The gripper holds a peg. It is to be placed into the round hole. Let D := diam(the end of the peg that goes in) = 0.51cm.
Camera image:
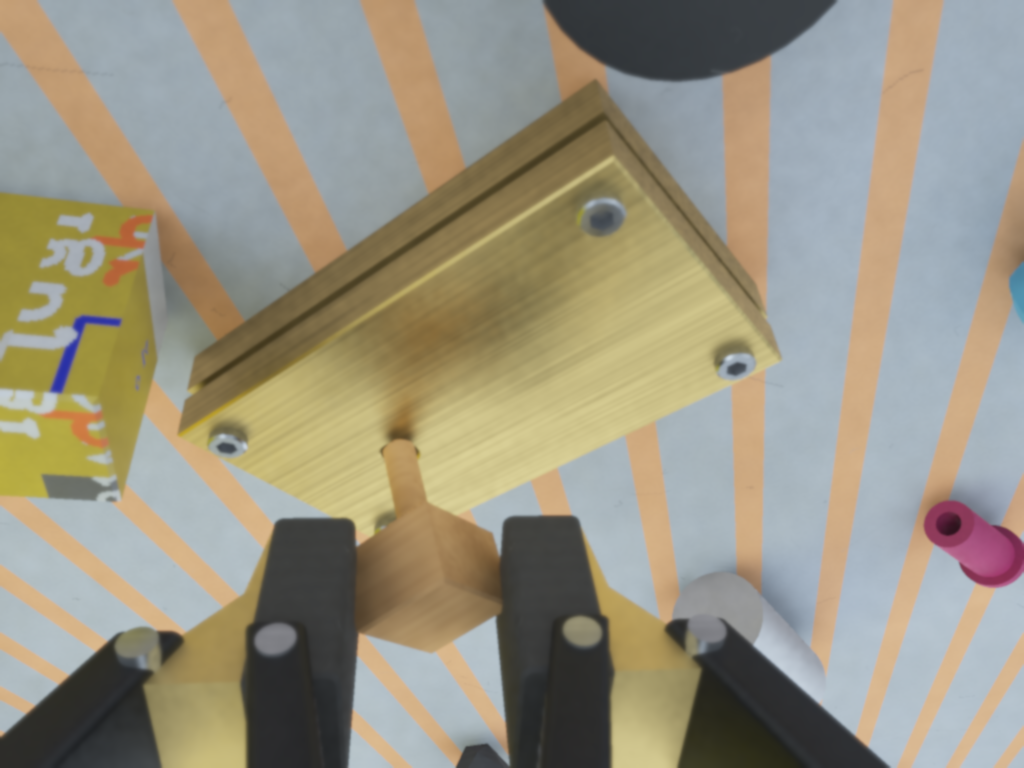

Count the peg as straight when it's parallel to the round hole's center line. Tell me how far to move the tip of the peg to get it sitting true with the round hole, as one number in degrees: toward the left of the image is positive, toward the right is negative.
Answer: -11°
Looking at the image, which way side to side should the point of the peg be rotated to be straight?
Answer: Right
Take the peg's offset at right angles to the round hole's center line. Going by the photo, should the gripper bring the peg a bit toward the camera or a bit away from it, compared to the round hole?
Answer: A bit away from the camera, 3.0 mm.
